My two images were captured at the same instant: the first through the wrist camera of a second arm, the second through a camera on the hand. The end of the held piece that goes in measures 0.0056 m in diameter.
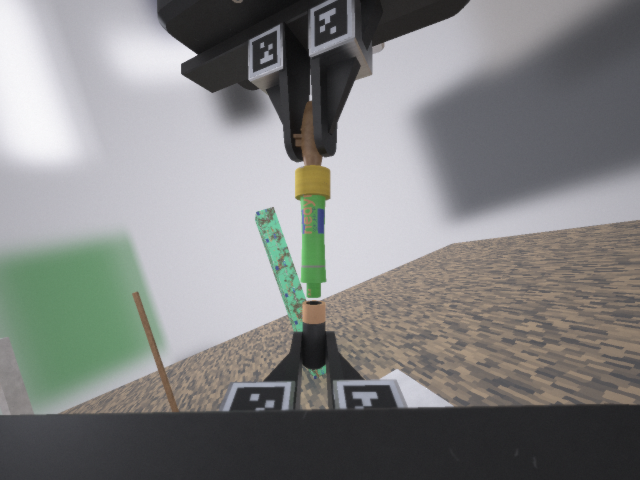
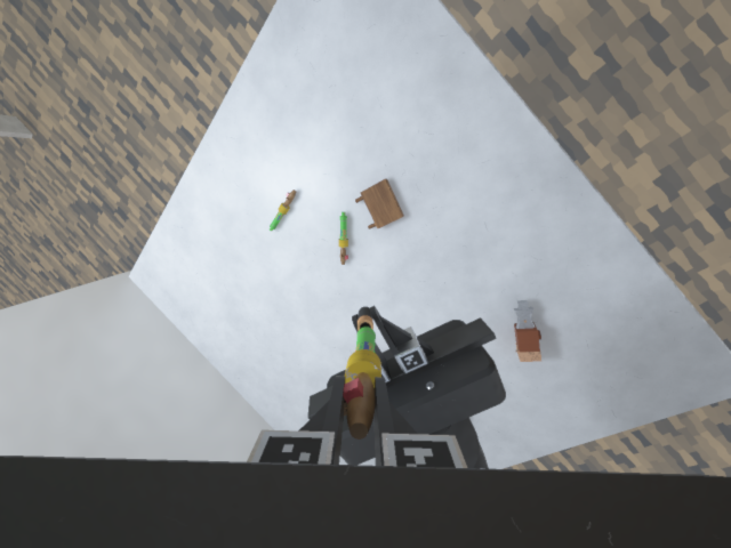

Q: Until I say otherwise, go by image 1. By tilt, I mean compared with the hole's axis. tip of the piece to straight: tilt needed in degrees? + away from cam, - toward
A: +4°

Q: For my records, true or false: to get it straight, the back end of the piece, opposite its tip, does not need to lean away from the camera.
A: True

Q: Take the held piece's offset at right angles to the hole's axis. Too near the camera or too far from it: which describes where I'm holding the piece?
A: Too near the camera.
